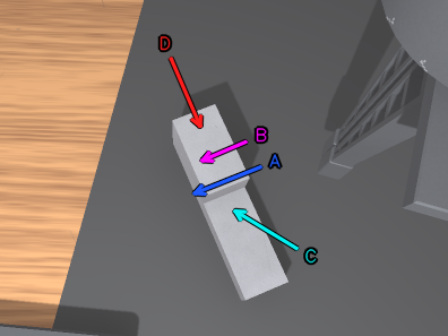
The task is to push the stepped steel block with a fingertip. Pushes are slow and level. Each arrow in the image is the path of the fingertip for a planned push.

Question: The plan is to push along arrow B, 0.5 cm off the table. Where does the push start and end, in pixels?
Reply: From [245, 141] to [202, 160]

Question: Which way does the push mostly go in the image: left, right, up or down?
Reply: left

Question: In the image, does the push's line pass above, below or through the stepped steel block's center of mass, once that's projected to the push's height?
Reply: Above it

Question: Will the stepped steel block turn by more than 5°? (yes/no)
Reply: yes
